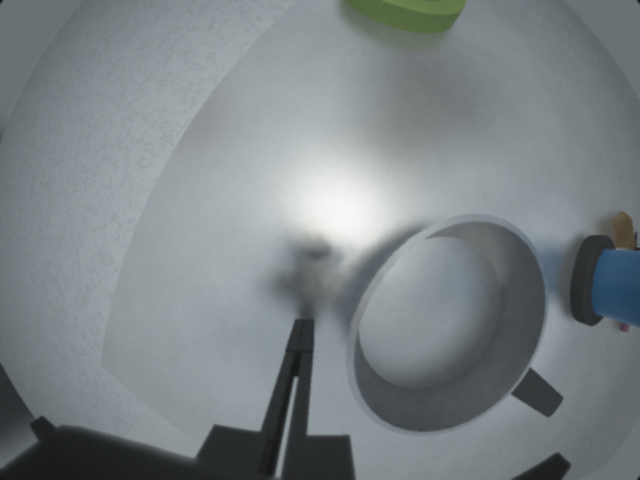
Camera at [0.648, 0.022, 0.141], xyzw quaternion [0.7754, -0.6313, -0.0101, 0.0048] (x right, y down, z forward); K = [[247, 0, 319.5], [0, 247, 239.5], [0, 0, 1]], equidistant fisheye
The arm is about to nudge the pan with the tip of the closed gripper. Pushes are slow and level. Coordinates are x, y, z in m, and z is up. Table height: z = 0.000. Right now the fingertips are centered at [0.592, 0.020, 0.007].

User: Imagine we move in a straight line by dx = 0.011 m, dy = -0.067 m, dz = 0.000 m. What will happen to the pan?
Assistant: It slides along with almost no turn.

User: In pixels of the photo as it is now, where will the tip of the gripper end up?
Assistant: [418, 330]

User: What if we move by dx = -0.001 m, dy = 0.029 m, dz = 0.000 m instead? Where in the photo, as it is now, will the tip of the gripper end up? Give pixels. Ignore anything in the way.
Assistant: [255, 320]
